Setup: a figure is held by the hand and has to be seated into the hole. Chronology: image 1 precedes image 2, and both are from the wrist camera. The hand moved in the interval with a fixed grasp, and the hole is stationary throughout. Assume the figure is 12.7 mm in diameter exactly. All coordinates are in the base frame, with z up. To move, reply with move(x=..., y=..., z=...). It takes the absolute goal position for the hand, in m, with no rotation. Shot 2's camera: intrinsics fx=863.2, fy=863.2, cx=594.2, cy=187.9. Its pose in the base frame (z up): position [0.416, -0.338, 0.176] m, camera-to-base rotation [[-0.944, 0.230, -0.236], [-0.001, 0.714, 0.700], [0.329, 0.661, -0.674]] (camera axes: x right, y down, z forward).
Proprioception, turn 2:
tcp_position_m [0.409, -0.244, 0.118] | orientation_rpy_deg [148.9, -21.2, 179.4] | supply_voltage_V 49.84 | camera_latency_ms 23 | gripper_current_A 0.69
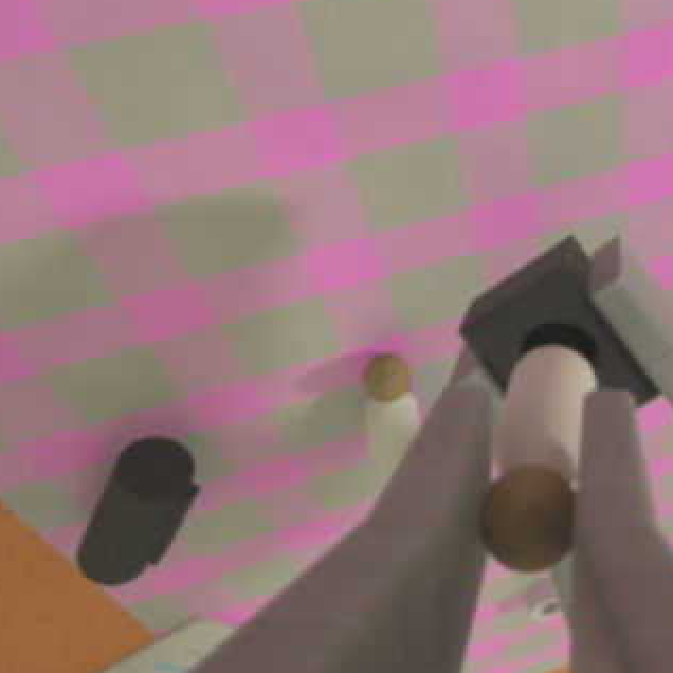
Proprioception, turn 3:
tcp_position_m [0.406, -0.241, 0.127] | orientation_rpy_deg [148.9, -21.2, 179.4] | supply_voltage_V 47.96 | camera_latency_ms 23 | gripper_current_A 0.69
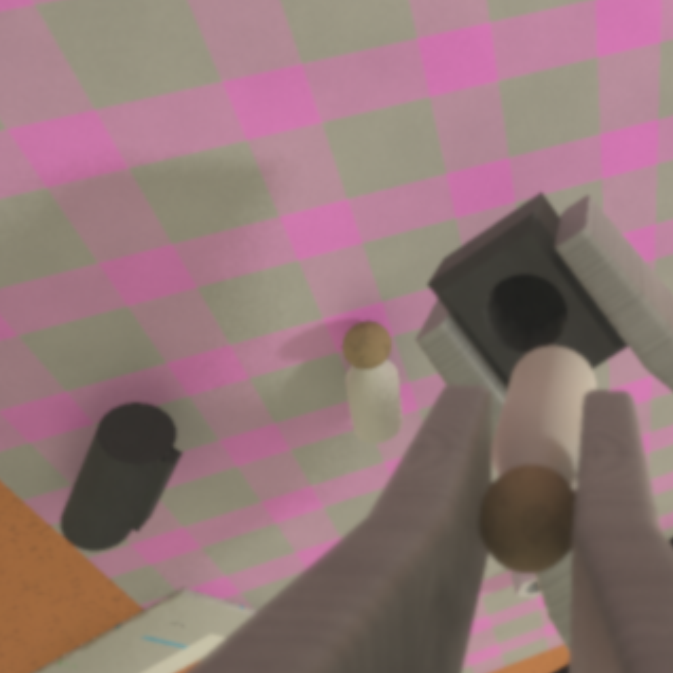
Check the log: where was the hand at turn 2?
[0.409, -0.244, 0.118]
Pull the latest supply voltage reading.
47.96 V
